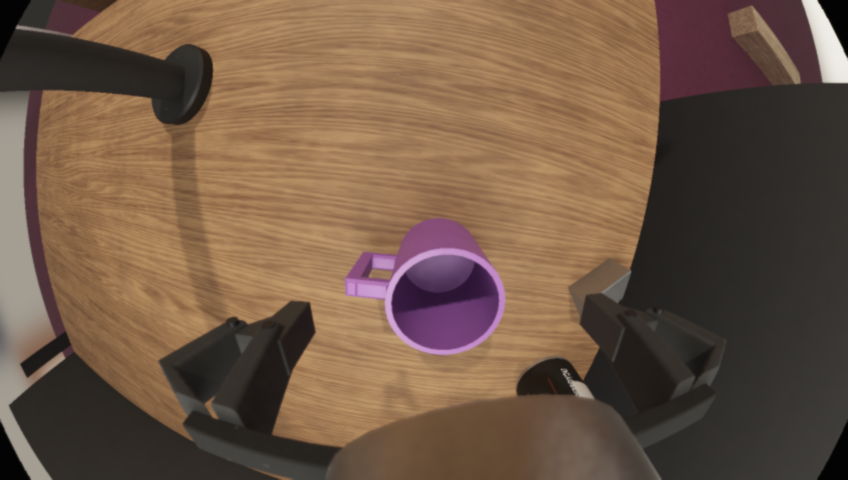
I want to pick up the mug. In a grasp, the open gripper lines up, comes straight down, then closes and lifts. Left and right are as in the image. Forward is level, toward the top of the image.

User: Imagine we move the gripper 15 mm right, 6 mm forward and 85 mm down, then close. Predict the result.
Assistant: It slips out as the fingers close.

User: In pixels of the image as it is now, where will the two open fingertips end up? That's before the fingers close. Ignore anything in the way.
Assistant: (380, 244) and (541, 242)

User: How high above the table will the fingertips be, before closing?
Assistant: 63 mm
